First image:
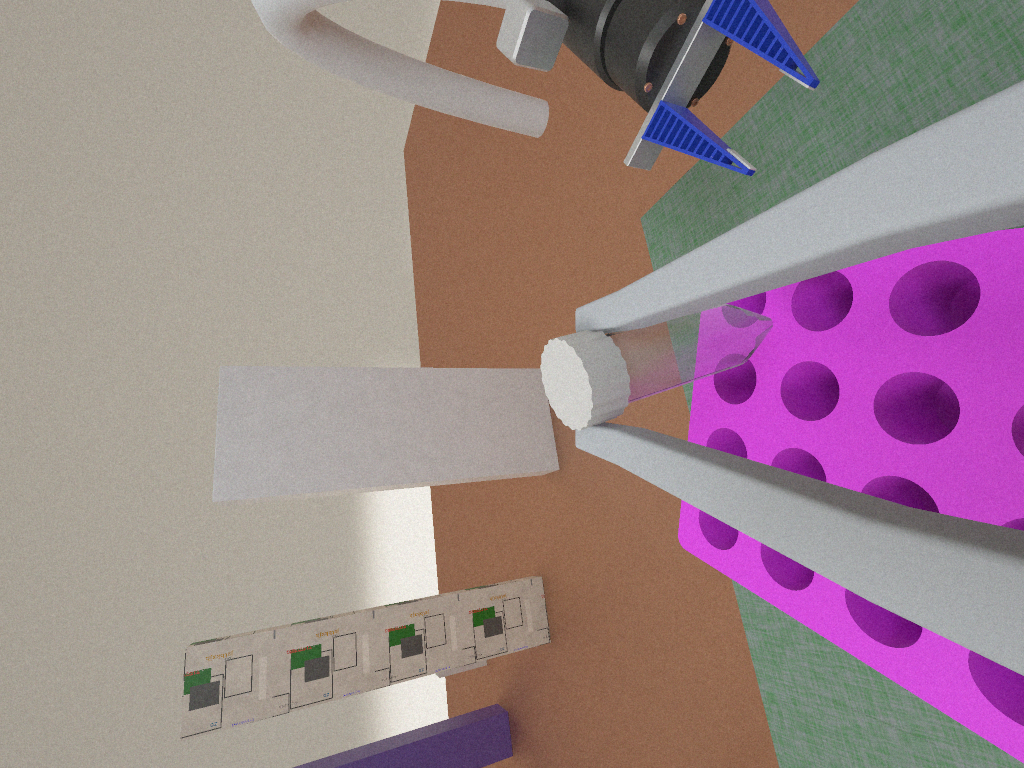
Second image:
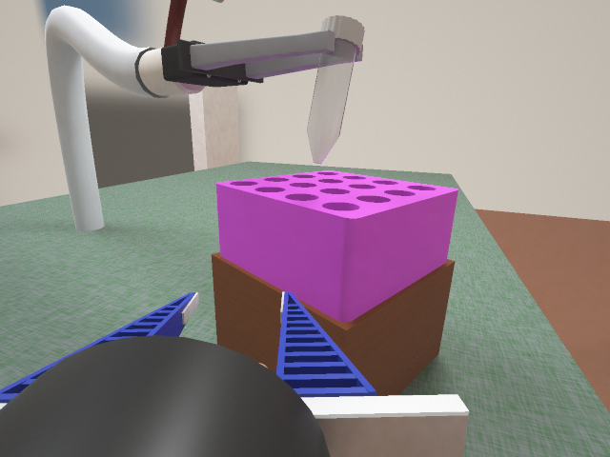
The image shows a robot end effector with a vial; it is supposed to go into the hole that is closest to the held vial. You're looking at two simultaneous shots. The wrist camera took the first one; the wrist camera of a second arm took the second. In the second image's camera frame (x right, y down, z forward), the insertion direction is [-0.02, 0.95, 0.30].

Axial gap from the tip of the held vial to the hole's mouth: 23 mm
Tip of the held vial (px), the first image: (766, 323)
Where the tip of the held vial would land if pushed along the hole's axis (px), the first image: (806, 326)
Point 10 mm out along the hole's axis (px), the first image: (803, 298)
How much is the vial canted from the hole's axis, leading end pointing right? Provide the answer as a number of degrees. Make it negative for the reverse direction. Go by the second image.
-9.2
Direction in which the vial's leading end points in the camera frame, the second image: [-0.19, 0.98, 0.11]
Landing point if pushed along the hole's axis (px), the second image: (316, 196)
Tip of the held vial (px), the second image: (317, 163)
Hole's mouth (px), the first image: (820, 300)
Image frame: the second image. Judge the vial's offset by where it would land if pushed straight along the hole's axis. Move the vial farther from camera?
No
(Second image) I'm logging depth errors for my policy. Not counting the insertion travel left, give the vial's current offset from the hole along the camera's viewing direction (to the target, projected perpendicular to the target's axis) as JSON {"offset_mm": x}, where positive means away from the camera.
{"offset_mm": 4}
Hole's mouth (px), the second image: (301, 197)
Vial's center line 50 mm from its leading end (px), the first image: (665, 354)
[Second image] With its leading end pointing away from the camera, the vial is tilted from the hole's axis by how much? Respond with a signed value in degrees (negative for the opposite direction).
-11.2
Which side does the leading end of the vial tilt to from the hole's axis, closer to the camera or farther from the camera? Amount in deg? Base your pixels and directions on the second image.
Closer, 11.2°
